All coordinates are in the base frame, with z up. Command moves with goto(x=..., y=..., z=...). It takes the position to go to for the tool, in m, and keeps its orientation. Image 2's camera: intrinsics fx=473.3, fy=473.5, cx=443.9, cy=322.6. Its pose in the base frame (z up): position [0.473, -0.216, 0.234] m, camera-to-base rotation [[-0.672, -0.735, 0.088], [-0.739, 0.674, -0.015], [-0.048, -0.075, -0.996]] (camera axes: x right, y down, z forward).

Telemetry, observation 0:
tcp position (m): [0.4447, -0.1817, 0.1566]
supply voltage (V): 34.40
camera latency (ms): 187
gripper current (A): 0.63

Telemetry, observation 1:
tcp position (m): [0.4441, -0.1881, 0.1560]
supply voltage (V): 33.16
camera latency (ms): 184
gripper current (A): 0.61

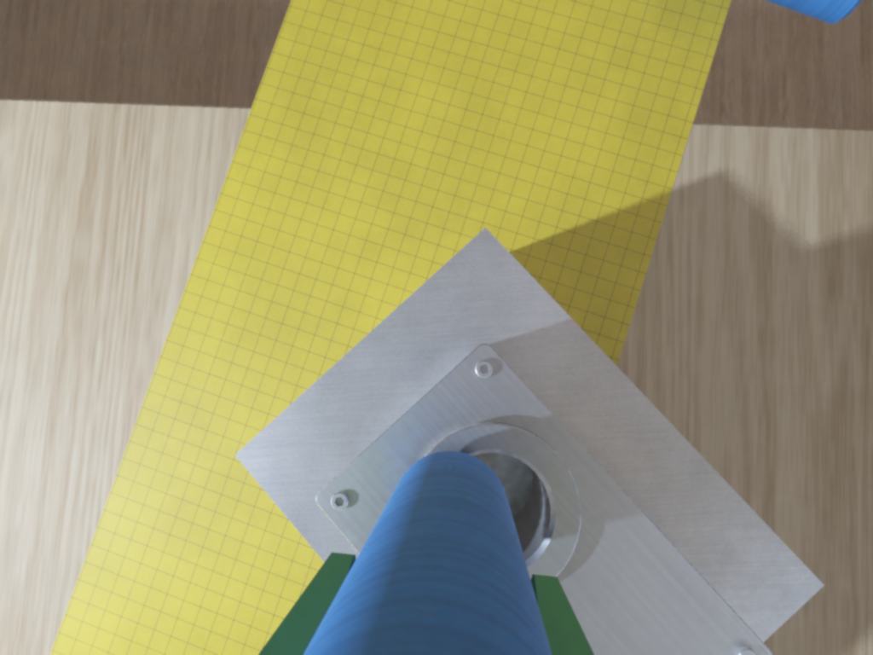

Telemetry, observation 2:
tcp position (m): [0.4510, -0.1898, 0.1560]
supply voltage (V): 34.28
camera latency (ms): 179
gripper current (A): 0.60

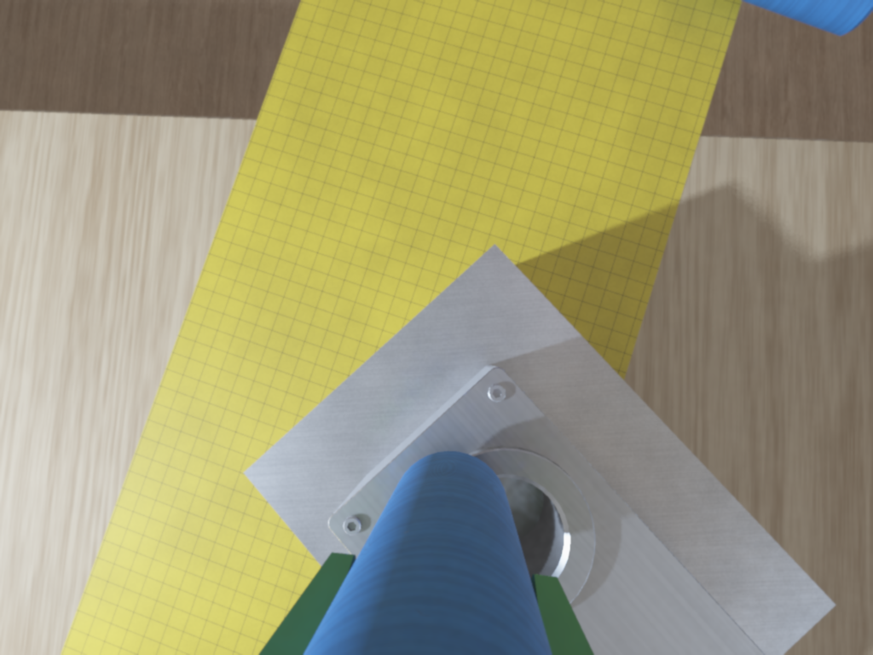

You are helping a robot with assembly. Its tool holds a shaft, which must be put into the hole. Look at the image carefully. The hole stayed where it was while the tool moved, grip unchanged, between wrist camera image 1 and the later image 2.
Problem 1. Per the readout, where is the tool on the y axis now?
-0.1898 m

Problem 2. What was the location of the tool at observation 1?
[0.4441, -0.1881, 0.1560]
